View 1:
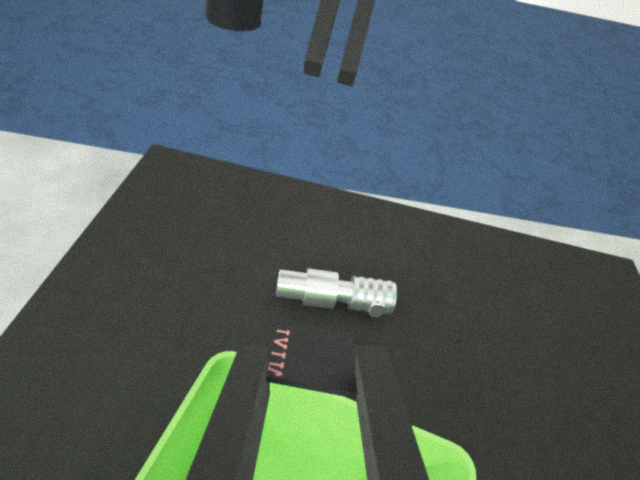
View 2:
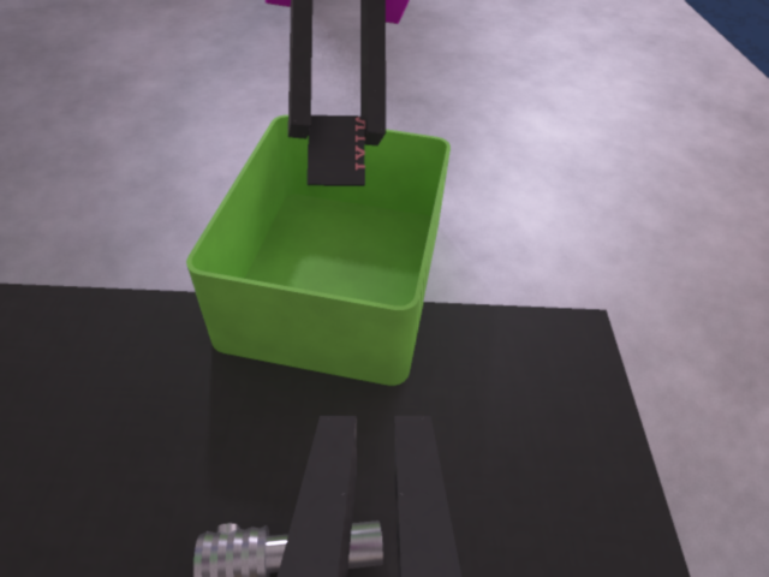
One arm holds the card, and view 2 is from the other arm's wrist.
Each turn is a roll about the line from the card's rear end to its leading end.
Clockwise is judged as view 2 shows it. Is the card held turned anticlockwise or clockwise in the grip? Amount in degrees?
12 deg anticlockwise
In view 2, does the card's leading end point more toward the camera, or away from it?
Toward
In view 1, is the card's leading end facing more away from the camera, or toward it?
Away
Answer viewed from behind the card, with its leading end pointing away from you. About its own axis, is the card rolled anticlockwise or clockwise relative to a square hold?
Clockwise
